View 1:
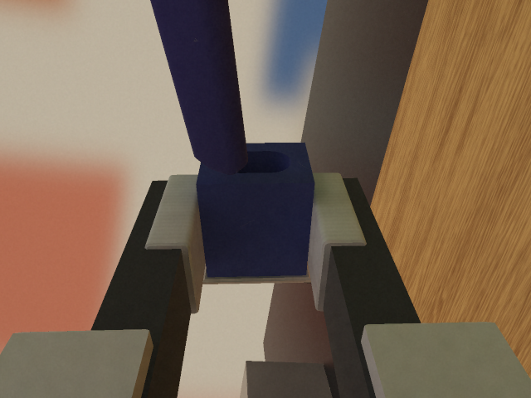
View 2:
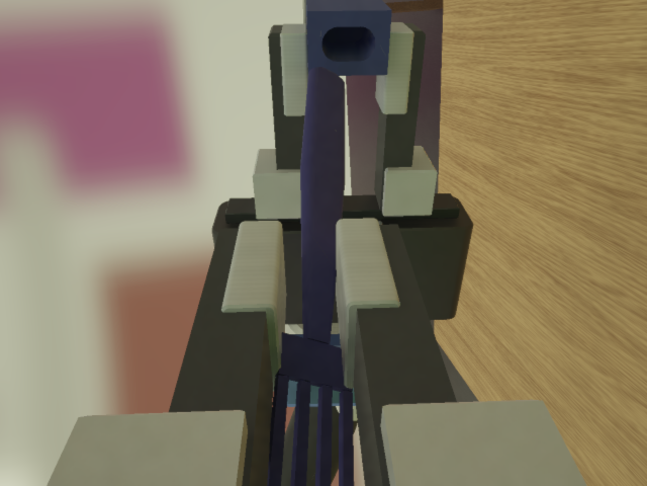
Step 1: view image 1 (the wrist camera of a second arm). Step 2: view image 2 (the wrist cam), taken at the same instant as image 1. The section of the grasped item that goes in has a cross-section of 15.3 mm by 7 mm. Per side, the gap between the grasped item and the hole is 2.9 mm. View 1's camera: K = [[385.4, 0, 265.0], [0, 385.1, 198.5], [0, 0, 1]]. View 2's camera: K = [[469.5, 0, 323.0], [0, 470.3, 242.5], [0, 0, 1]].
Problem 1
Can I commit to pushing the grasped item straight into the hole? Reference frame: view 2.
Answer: No. Tilt the grasped item's tail end 4° right and 16° up in the image, pivoting on its leading end. Roll it 28° counterclockwise, as seen from its tail end. Move the grasped item 0.0087 m right and 0.0102 m up in the image. Then push it straight in.

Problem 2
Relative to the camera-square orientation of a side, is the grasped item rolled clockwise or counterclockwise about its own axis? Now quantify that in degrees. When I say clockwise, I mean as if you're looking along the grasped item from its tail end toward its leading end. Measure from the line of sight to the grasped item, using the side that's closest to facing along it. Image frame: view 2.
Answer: Clockwise, 26°

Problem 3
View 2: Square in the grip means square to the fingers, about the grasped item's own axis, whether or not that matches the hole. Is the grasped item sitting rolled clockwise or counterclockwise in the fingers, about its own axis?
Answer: Clockwise
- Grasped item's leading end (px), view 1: (222, 166)
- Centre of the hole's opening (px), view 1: (255, 161)
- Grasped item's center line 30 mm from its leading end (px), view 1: (202, 66)
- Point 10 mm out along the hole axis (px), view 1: (254, 130)
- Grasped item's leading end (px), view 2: (326, 74)
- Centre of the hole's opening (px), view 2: (348, 44)
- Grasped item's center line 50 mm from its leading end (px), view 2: (323, 157)
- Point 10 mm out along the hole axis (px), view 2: (350, 50)
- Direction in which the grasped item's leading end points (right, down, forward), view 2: [0.03, -0.77, 0.63]
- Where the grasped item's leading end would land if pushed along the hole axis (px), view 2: (326, 71)
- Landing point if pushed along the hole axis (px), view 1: (223, 180)
